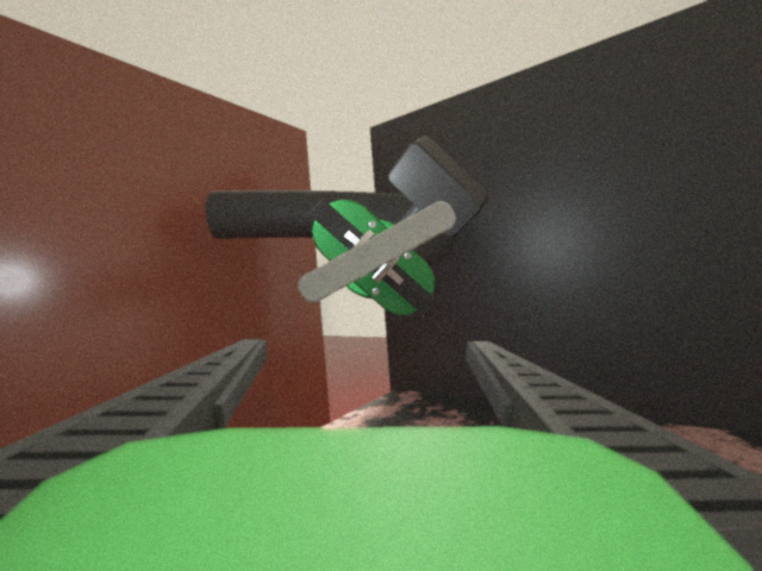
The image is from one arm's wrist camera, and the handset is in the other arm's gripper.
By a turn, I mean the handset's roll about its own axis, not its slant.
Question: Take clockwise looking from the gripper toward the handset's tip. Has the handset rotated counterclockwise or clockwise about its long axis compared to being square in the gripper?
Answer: Counterclockwise
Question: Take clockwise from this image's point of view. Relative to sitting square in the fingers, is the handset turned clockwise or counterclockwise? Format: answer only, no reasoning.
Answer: Clockwise
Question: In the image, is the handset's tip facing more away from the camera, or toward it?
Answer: Toward
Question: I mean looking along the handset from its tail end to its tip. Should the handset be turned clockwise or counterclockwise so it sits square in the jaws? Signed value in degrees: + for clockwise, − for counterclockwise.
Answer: 19
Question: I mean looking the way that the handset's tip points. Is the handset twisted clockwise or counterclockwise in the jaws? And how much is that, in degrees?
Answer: Counterclockwise, 19 degrees
